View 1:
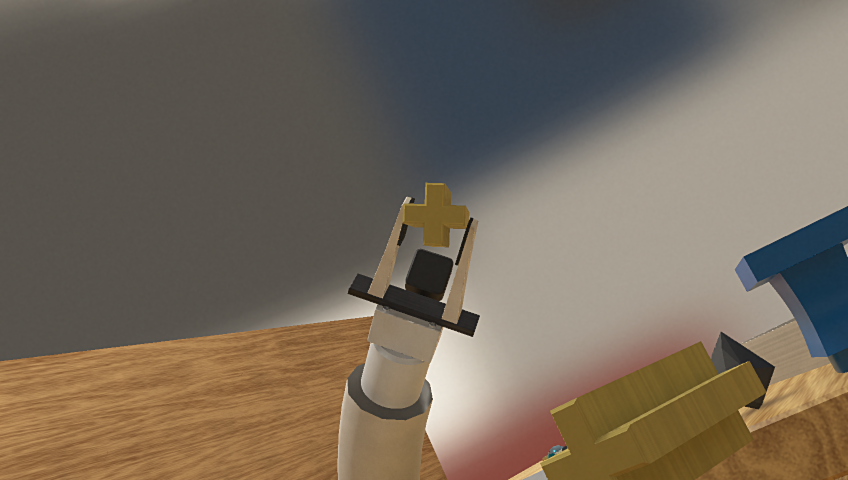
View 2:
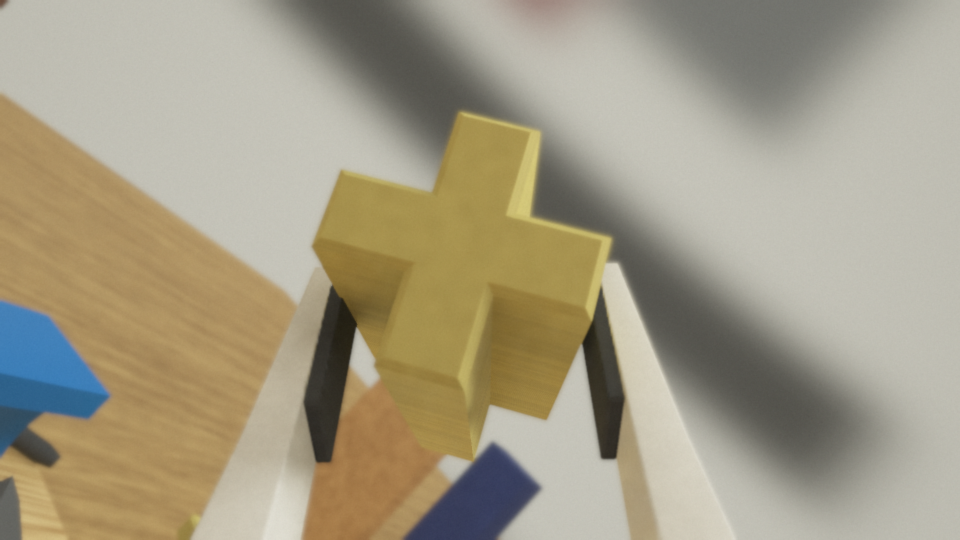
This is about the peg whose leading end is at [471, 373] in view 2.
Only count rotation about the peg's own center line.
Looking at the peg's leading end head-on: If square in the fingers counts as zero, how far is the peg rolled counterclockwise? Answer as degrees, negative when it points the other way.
16
